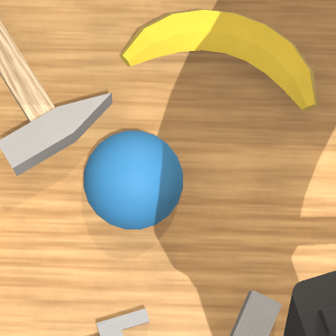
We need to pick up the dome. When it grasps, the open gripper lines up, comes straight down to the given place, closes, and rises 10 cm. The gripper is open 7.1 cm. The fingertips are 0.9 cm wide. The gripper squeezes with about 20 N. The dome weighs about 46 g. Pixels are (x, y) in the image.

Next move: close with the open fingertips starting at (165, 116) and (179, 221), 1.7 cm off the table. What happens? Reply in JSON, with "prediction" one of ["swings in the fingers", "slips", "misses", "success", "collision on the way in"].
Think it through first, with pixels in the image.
Way in: clear.
The fingers overlap it by 0.9 cm from their tips.
They meet a corner or a slope.
That's too steep for friction to hold.
Answer: {"prediction": "slips"}
